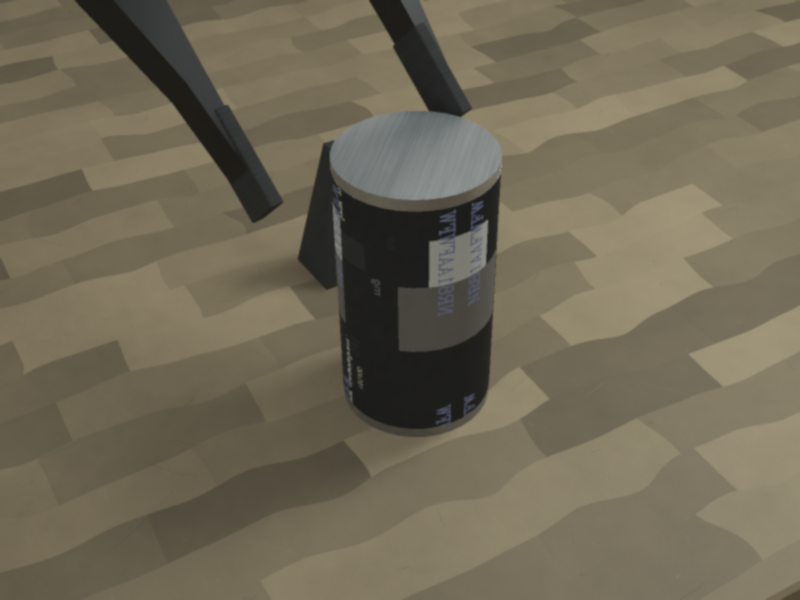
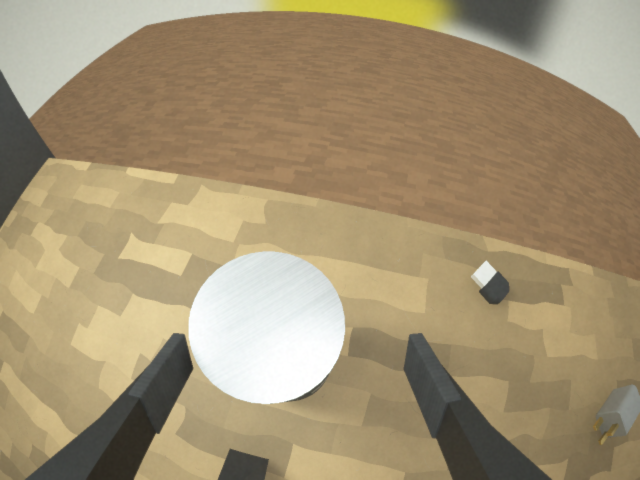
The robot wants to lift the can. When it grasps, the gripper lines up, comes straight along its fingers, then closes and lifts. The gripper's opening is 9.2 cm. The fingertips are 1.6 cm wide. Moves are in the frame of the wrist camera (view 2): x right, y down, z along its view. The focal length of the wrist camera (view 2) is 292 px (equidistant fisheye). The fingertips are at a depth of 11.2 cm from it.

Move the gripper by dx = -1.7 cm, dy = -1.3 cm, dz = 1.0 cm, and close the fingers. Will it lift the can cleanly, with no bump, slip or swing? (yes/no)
yes

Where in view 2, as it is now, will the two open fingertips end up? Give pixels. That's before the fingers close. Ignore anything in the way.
(164, 314) and (363, 318)
